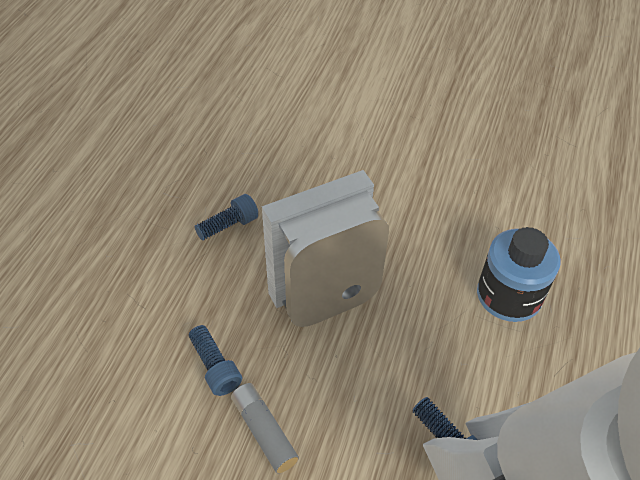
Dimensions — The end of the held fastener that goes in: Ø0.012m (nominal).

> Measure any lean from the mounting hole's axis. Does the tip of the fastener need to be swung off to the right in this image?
Yes.

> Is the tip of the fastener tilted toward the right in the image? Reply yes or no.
no

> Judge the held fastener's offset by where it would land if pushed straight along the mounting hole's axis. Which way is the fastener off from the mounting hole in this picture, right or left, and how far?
Left, 1.0 mm

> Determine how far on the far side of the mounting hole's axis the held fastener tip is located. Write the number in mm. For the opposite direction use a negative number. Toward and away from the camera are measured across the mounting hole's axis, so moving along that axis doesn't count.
-5.1

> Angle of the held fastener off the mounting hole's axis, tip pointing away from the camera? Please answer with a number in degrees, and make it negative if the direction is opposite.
-4.0

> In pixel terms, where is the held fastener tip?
[420, 404]

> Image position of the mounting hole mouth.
[351, 291]

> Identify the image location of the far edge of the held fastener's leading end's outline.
[421, 406]

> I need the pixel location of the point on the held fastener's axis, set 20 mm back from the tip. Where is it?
[446, 432]

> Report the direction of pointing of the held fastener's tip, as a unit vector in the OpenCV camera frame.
[-0.62, -0.63, 0.48]

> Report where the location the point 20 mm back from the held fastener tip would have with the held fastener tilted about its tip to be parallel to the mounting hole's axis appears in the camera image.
[440, 436]

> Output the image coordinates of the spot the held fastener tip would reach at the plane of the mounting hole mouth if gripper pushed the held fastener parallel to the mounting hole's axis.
[347, 289]

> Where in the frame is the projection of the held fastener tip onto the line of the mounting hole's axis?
[423, 405]
